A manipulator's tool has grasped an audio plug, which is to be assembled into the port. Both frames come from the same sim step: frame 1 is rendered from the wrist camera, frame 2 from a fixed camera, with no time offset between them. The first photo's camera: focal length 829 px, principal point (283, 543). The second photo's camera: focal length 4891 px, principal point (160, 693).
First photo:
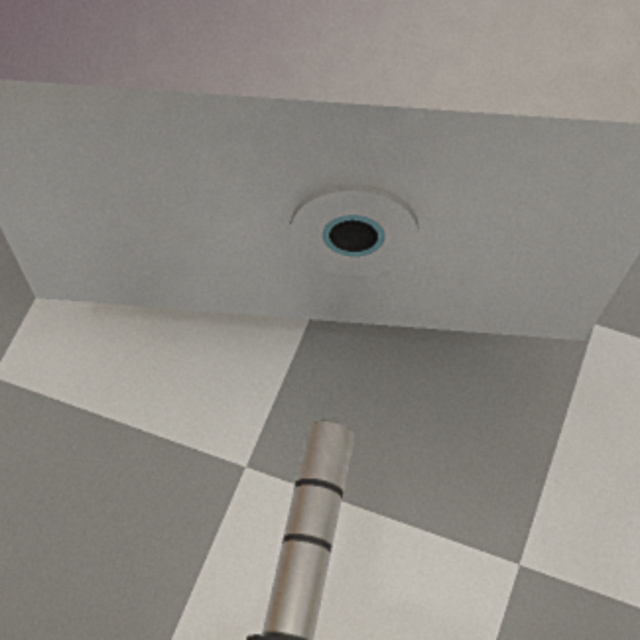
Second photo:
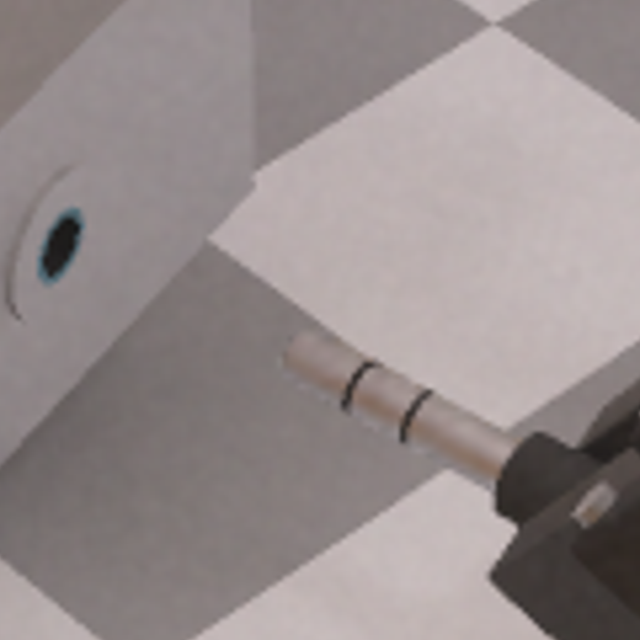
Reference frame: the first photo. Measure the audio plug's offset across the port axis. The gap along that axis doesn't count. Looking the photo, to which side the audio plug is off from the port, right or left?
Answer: Left

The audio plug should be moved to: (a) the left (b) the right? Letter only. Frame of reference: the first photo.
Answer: b

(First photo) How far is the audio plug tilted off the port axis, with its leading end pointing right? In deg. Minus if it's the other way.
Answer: 6.6

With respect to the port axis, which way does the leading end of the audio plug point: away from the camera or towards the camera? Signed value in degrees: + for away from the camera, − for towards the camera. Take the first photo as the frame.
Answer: 0.0
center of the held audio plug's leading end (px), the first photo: (332, 426)
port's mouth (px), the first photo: (353, 236)
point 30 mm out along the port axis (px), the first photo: (338, 425)
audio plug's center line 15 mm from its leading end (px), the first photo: (309, 531)
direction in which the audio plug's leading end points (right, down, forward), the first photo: [0.21, -0.93, 0.29]
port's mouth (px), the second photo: (60, 245)
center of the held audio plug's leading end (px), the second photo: (293, 350)
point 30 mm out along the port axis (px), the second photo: (296, 345)
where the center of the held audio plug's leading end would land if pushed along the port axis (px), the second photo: (56, 250)
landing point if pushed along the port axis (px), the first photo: (347, 235)

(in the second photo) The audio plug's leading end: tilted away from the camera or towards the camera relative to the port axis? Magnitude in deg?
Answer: 4.3° away

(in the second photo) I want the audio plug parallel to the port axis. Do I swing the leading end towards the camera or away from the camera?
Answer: towards
